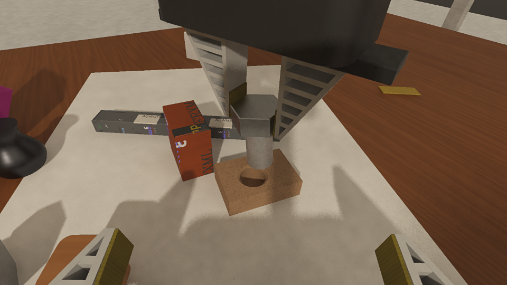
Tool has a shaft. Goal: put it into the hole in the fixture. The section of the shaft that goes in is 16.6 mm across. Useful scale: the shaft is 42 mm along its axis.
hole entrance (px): (252, 175)
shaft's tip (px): (260, 161)
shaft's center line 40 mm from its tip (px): (257, 108)
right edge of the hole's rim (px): (265, 176)
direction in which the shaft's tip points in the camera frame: [0.05, 0.79, 0.61]
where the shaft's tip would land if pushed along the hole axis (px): (259, 169)
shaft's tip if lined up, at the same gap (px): (253, 168)

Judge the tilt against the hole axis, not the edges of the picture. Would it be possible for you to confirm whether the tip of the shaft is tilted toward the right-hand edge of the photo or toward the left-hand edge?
It is tilted toward the right-hand edge.

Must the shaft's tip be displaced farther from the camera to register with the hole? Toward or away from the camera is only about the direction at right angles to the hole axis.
no

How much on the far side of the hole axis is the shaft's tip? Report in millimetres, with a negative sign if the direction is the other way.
6.1

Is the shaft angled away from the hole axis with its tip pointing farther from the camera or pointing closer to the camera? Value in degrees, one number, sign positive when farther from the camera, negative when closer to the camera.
-2

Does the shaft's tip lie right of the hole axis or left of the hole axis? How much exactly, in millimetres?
right, 4.1 mm
